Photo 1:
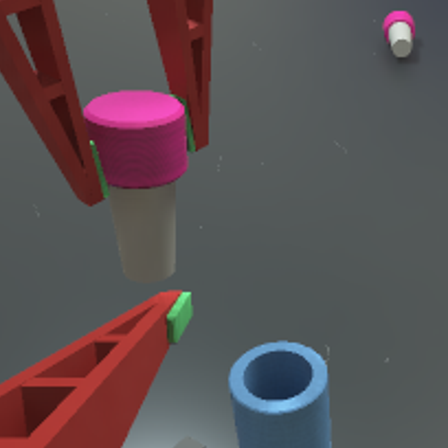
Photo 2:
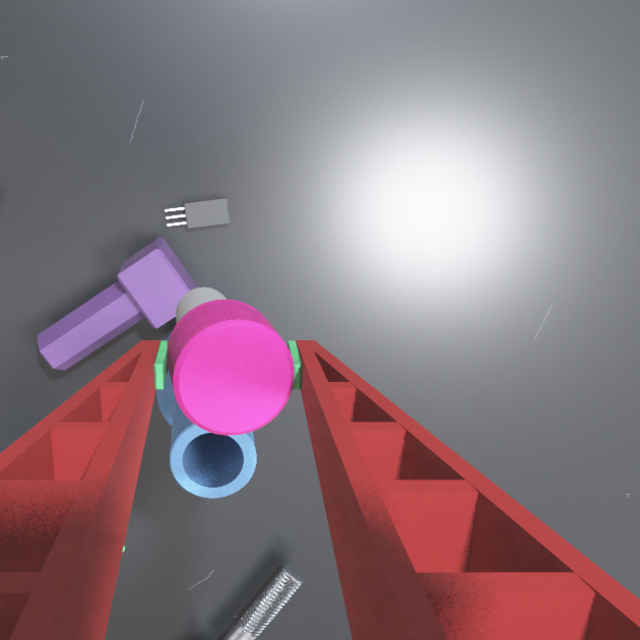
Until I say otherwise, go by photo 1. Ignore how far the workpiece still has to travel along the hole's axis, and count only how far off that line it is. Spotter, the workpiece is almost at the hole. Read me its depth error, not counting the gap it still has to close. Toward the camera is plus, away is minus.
-35.4 mm
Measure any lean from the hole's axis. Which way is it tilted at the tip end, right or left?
left
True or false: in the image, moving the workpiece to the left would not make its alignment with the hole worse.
False
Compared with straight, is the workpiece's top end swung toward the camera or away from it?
The top end is swung away from the camera.
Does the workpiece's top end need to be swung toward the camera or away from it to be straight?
The top end needs to be swung toward the camera.
